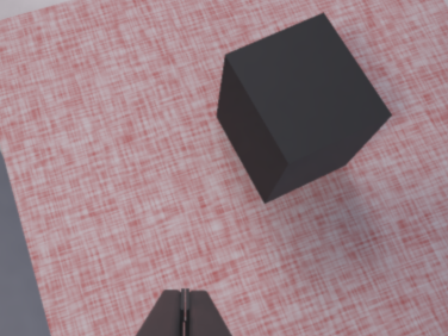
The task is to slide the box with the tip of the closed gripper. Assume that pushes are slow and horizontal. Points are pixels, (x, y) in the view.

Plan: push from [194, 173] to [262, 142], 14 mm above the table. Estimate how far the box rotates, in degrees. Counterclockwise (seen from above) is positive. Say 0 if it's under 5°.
0

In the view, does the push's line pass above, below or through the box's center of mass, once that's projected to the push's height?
Through it

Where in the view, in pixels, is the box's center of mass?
[291, 116]

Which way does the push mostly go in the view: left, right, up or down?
right
